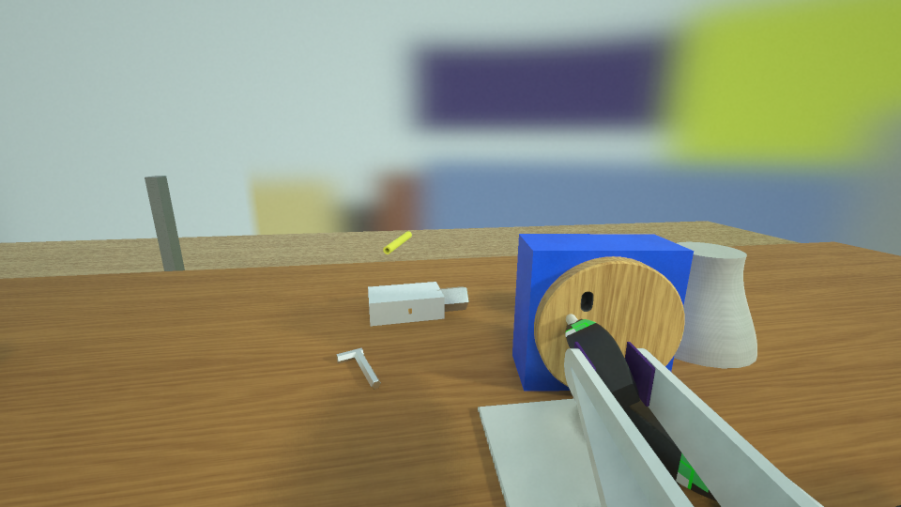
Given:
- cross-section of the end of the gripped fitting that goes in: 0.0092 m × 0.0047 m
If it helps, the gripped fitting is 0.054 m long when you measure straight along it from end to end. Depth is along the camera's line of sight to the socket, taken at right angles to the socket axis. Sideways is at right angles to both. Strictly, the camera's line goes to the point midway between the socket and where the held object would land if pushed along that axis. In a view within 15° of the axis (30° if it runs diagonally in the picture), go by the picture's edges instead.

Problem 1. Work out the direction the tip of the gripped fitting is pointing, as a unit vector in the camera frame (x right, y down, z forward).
[-0.03, -0.28, 0.96]

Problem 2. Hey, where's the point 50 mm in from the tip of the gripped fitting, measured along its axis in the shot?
[620, 389]

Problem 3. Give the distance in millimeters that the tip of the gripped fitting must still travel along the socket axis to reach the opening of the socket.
0.2 mm

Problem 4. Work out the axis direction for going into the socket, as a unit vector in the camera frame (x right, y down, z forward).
[-0.02, -0.27, 0.96]

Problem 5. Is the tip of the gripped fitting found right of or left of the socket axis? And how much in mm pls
left, 11.4 mm

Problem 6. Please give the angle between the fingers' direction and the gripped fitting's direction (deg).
1°

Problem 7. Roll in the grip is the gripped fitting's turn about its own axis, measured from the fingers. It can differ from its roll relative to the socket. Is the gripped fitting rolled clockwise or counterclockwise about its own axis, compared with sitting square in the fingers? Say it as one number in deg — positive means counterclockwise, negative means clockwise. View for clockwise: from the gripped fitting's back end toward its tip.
+28

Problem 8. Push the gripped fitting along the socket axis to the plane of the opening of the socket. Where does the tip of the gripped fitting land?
[571, 321]

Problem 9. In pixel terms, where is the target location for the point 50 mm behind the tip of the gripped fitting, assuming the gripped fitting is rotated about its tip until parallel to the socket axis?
[619, 387]

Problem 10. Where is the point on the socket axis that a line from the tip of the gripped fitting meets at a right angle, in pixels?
[587, 301]

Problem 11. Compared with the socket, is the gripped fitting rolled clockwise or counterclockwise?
counterclockwise

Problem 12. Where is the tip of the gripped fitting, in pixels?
[571, 321]

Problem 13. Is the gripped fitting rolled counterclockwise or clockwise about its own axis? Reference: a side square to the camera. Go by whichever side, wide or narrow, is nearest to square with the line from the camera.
clockwise

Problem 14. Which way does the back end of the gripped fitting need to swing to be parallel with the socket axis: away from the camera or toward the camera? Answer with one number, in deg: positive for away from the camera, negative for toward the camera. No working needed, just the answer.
-1

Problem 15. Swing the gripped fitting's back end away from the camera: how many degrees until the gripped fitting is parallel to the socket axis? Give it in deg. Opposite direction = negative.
-1

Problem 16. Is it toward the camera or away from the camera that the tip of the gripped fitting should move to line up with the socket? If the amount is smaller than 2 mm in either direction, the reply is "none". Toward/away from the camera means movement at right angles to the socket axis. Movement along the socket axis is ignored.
toward
